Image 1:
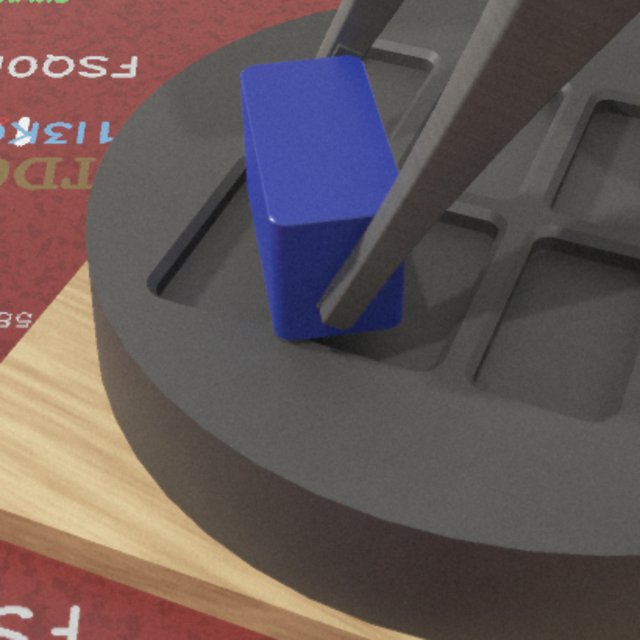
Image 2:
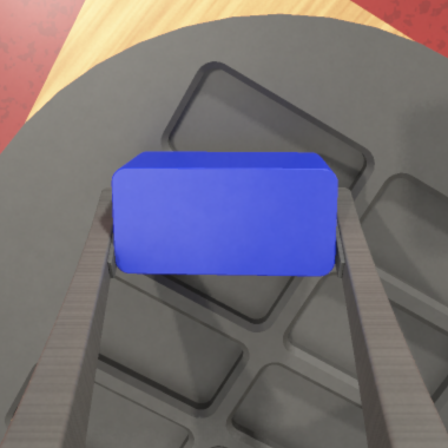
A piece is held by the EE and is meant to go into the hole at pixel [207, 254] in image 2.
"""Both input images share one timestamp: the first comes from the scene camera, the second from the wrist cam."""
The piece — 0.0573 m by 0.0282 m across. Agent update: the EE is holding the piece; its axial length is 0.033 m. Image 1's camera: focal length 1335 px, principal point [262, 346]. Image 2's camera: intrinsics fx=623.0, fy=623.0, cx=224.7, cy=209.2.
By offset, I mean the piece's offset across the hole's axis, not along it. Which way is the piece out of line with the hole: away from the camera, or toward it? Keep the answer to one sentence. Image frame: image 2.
It is out of line toward the camera.
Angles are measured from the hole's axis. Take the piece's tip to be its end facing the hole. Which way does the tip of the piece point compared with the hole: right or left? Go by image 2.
Right
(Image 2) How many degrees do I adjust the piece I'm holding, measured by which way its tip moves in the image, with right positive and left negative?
-2.6°
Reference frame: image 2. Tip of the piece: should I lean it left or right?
Left.
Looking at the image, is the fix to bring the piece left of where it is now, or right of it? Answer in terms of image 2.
The fix is to bring it left.
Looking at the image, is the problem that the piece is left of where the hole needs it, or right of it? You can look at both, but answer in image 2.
It's right of it.
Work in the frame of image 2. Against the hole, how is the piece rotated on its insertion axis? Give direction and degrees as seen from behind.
Anticlockwise 30.2°
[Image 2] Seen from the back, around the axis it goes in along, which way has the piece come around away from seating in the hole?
Counterclockwise
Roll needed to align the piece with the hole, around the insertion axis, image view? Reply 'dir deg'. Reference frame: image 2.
cw 30.2
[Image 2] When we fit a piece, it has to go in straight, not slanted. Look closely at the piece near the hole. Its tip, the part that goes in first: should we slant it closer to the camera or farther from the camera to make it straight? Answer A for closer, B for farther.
A
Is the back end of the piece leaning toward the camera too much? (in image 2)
Yes
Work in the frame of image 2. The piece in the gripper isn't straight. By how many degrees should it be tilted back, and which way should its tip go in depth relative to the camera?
3.0°, tip toward the camera
